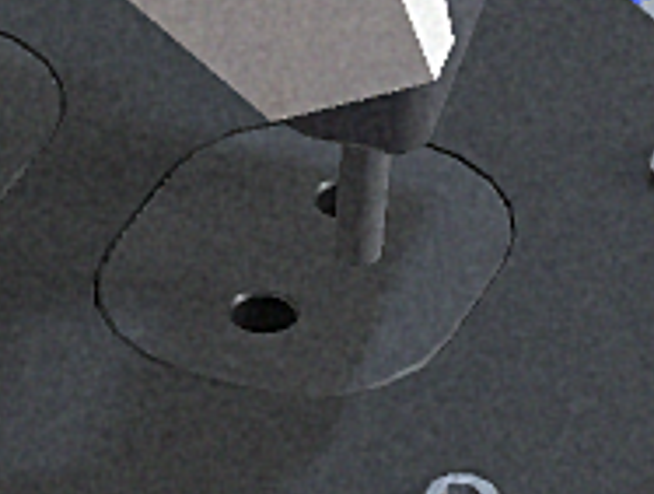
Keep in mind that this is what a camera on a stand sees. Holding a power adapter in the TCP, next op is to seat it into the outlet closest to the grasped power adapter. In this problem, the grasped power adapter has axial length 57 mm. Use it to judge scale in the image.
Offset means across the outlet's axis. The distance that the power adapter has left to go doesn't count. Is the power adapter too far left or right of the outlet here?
right

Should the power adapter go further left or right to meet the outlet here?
left

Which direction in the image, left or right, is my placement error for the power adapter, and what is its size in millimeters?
Right, 6.7 mm

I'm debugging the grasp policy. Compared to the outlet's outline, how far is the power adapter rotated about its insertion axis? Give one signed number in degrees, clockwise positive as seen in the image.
-9°

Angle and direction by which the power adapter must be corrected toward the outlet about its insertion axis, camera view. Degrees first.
9° clockwise

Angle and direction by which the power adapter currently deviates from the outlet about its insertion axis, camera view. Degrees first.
9° counterclockwise

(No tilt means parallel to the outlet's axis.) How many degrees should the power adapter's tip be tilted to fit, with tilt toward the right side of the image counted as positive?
3°

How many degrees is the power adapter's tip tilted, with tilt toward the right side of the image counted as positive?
-3°

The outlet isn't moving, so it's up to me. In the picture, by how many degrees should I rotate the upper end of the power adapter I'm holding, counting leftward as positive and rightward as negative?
3°

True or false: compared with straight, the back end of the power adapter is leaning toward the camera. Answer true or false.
true

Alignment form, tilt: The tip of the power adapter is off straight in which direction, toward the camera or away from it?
The tip is off straight by 3° away from the camera.
